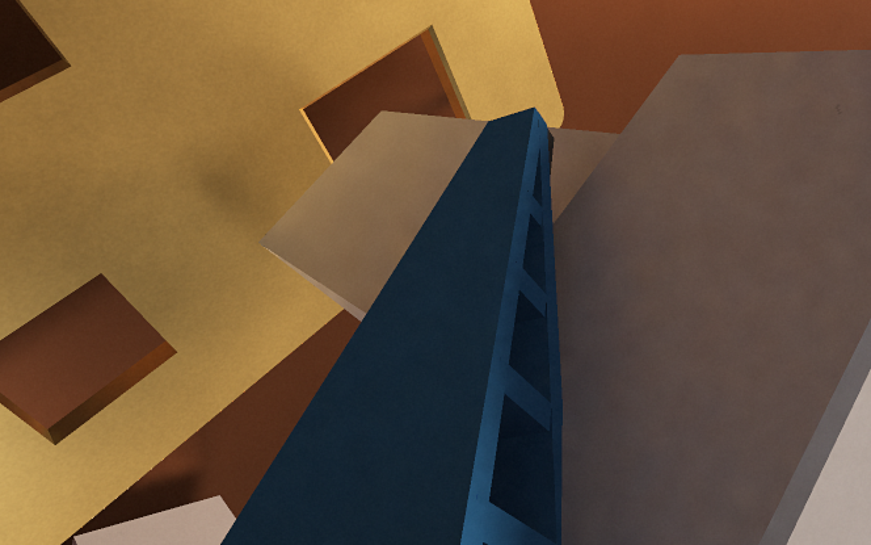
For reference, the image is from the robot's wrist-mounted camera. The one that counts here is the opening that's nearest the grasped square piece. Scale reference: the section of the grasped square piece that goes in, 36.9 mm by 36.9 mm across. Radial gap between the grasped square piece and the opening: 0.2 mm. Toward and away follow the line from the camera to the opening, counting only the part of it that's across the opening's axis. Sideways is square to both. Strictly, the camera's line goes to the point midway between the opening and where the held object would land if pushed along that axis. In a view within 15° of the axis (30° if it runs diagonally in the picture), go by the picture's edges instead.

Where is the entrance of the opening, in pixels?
(401, 128)

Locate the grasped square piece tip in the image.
(383, 227)

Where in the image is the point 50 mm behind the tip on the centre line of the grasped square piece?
(501, 274)

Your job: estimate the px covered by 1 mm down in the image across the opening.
3.9

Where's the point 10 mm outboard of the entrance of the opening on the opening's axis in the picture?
(423, 139)

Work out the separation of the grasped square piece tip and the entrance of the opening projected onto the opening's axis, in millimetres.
23 mm

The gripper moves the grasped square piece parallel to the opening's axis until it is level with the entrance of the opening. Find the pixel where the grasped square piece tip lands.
(332, 195)

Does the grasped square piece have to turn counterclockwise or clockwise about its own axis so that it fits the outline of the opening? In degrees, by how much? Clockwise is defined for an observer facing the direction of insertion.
clockwise, 13°

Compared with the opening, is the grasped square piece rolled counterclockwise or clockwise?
counterclockwise

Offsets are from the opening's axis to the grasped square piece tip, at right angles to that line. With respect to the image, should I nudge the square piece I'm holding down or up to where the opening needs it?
up

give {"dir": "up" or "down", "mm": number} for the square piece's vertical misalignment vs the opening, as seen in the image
{"dir": "down", "mm": 22}

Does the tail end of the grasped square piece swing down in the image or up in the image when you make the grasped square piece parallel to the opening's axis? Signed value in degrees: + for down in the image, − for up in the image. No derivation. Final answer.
6

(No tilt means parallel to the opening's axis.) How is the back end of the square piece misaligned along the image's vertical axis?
Tilted up

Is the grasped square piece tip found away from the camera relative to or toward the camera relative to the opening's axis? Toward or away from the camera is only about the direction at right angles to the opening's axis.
toward

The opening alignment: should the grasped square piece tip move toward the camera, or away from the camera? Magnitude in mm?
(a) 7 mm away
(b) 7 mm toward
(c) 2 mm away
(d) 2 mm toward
a

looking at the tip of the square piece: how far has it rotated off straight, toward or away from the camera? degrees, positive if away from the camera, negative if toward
+14°

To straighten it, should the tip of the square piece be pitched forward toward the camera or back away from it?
The tip should be pitched forward toward the camera.

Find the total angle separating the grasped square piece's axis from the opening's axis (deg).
15°

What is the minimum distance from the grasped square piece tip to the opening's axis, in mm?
23 mm
